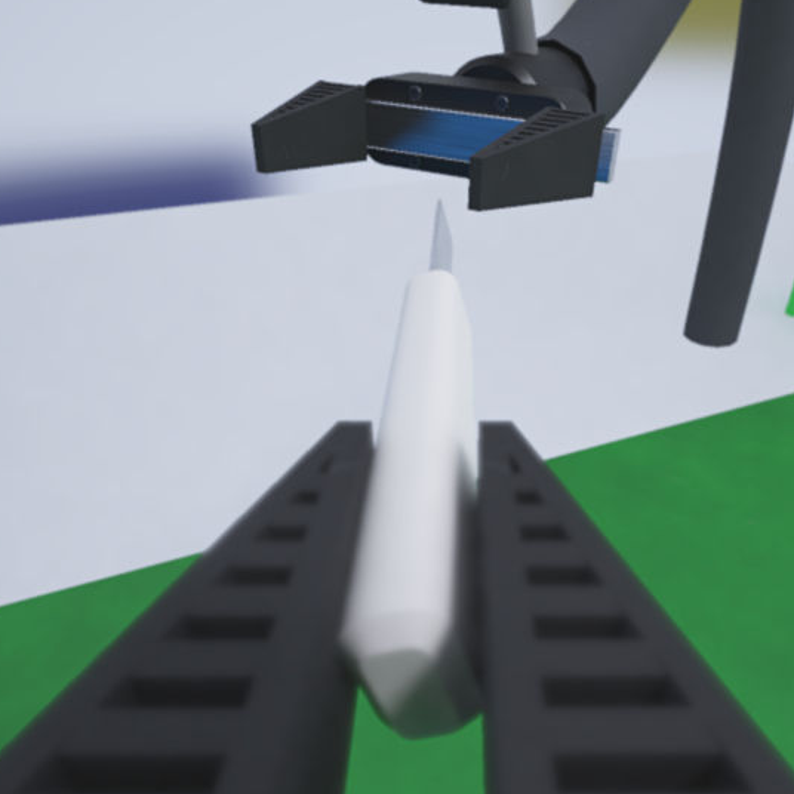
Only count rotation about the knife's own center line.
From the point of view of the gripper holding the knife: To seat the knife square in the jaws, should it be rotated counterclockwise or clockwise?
clockwise
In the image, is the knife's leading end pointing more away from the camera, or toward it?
away
